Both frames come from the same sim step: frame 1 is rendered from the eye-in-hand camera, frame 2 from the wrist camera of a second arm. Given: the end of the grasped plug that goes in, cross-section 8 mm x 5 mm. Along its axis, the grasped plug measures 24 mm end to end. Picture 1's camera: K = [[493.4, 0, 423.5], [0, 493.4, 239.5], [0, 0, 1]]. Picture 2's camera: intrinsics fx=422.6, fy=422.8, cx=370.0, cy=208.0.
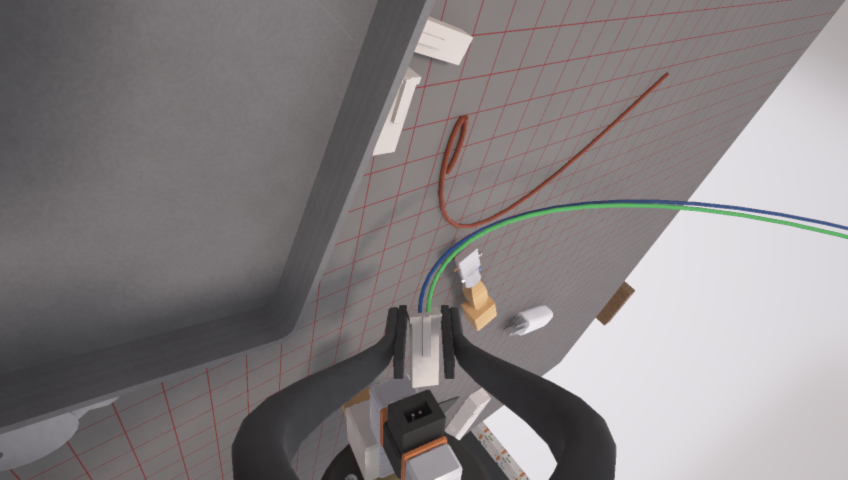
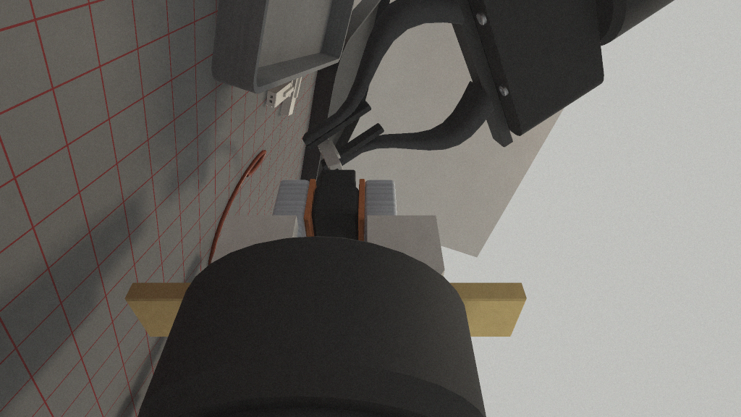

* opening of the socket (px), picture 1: [416, 410]
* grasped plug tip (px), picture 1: [424, 382]
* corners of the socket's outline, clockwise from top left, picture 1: [400, 408], [425, 398], [433, 413], [408, 423]
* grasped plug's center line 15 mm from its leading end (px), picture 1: [424, 338]
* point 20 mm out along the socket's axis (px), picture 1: [419, 369]
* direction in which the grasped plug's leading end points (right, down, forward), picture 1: [0.00, 0.95, 0.30]
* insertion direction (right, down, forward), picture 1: [-0.05, 0.80, 0.59]
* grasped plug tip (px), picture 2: [337, 172]
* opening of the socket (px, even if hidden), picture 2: [339, 185]
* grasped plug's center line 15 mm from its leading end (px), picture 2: [328, 154]
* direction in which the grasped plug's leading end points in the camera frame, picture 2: [0.31, 0.57, -0.76]
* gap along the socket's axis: 11.1 mm
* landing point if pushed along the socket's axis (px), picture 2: [336, 190]
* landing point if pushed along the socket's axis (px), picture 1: [422, 404]
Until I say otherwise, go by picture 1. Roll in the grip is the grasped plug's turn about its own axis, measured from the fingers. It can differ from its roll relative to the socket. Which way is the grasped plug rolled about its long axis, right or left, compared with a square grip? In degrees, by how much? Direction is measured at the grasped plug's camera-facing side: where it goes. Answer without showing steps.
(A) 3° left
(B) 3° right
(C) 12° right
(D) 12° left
C
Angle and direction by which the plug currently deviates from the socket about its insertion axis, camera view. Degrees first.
15° clockwise
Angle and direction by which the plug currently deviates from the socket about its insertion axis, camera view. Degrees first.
15° clockwise
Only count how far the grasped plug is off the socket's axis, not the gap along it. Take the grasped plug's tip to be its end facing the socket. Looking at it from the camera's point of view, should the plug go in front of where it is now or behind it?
front
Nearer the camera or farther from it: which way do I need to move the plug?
Nearer the camera.
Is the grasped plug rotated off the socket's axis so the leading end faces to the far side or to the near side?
near side
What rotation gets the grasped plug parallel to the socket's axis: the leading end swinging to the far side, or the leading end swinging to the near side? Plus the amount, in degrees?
19° to the far side
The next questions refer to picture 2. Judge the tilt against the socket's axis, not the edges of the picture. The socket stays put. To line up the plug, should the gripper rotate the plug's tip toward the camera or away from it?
Rotate the tip 8° away from the camera.
